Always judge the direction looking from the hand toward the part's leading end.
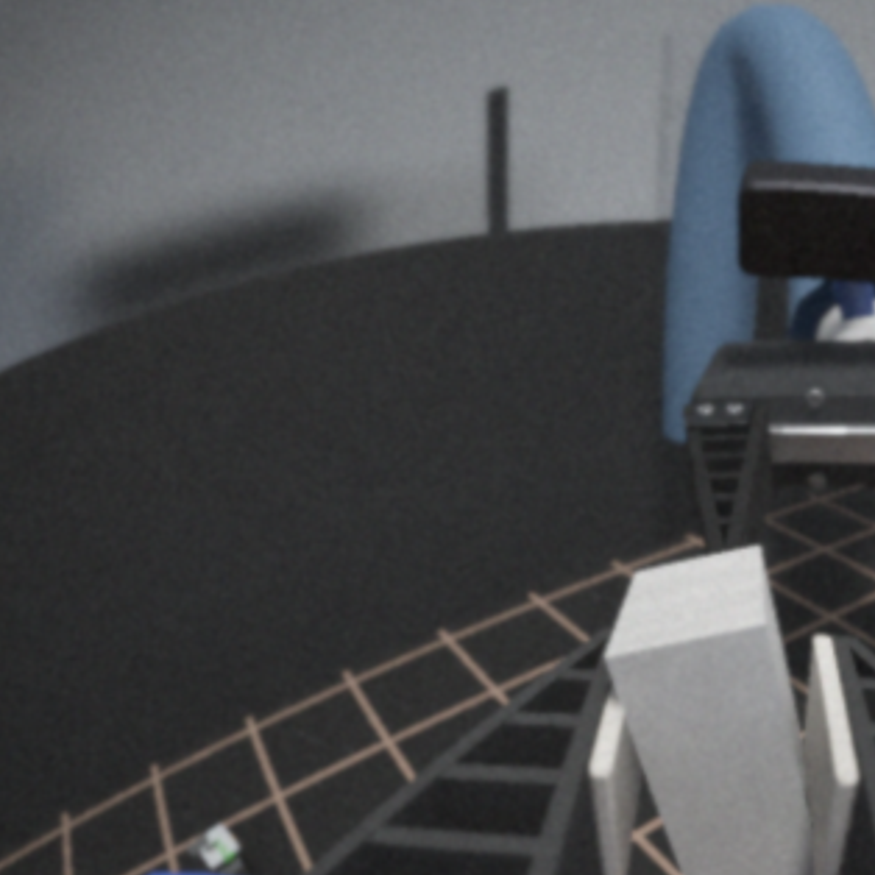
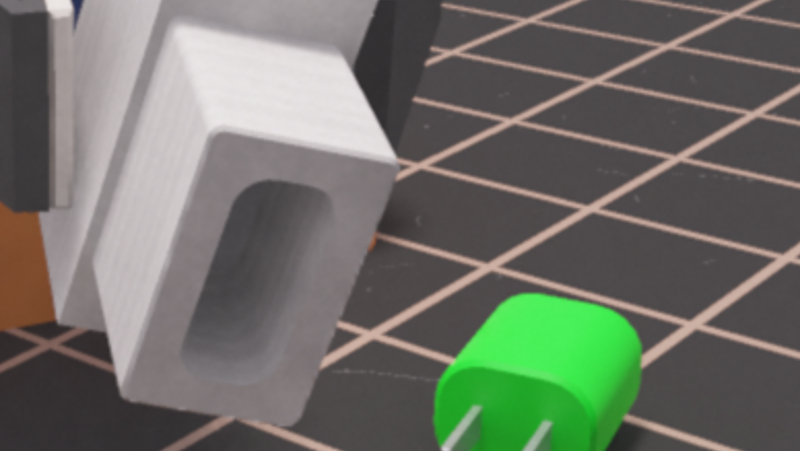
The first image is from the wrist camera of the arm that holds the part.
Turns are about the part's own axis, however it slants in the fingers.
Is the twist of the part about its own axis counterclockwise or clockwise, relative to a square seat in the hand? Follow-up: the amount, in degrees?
counterclockwise, 15 degrees

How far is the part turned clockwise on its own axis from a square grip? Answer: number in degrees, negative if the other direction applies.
-15
